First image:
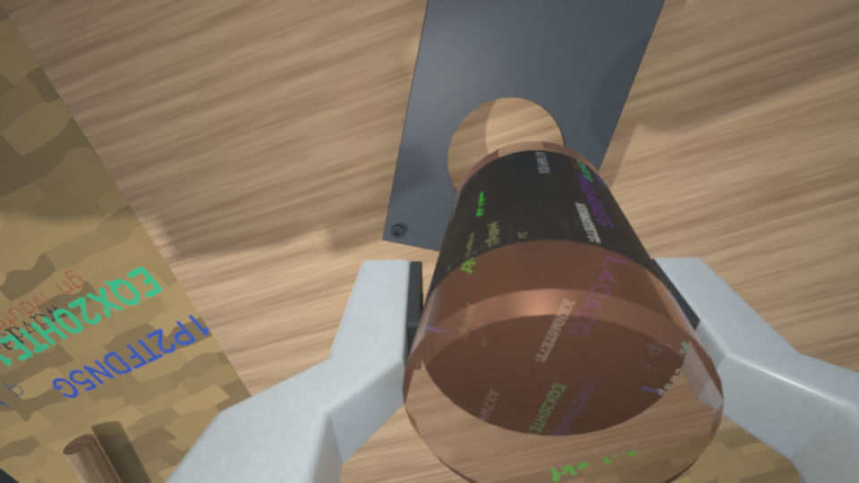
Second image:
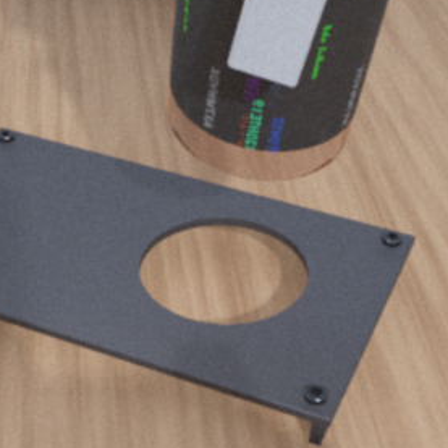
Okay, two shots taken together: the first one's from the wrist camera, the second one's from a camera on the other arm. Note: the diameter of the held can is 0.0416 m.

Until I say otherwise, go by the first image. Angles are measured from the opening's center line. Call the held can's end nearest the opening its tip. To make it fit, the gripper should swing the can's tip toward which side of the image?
Left
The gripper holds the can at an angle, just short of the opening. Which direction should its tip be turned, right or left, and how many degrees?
Left, 10 degrees
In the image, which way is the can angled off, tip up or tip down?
Tip up
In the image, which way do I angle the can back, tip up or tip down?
Tip down
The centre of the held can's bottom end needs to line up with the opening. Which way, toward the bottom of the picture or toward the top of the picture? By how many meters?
0.006 m up
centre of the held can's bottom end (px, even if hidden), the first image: (528, 212)
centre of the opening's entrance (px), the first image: (506, 160)
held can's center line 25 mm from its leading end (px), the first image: (533, 259)
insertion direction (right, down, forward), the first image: [-0.01, -0.38, 0.92]
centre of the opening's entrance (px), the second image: (223, 267)
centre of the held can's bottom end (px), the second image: (257, 122)
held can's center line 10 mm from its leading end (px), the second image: (263, 86)
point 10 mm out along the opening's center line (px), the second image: (225, 236)
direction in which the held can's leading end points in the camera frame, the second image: [-0.09, 0.54, 0.84]
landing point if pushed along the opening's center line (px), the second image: (245, 273)
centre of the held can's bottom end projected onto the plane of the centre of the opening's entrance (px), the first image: (502, 175)
